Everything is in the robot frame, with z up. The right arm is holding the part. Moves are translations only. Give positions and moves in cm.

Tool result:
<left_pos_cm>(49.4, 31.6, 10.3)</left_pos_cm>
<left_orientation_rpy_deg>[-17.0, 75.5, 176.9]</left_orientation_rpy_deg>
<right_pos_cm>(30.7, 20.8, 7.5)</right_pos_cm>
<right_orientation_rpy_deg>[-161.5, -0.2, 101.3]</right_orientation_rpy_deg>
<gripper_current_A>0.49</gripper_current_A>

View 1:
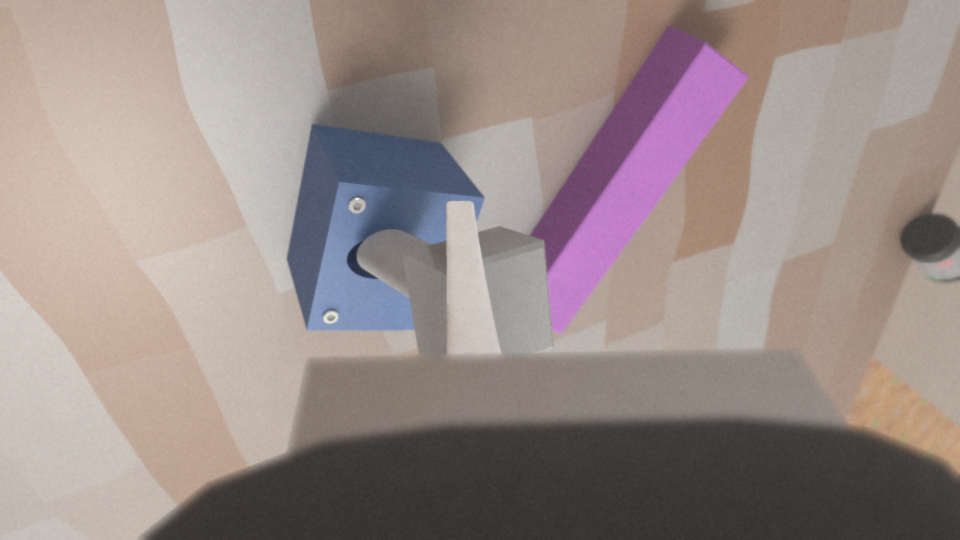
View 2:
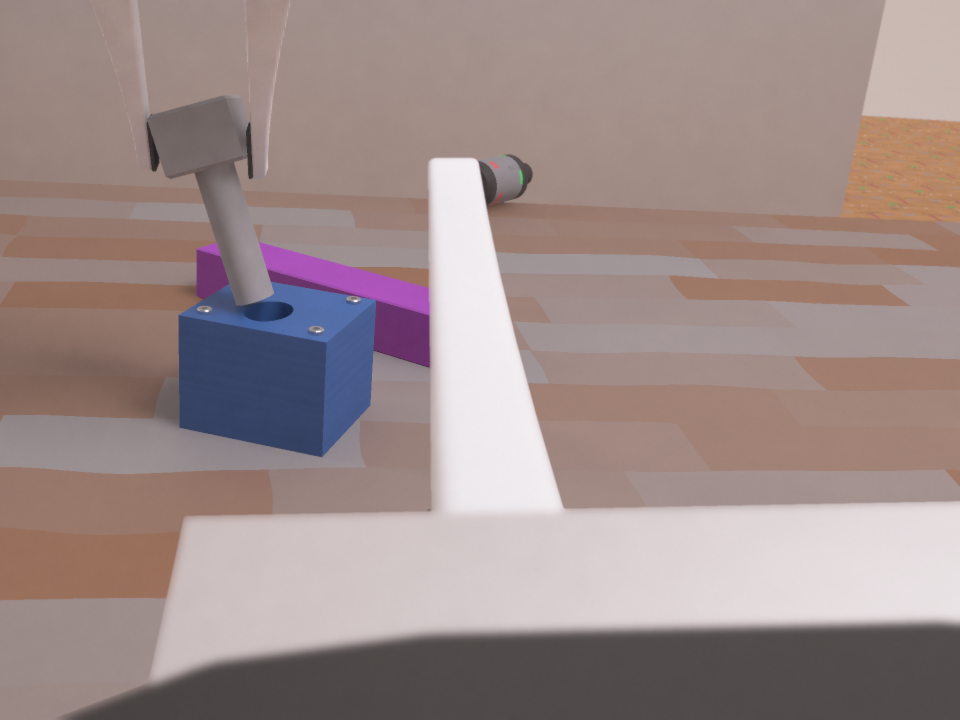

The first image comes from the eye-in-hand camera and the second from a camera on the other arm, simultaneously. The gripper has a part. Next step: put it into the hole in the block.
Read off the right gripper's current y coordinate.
20.8
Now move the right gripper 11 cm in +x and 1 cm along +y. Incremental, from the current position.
(11.0, 1.0, 0.0)
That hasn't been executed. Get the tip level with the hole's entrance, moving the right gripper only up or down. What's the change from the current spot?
(0.0, 0.0, -0.3)
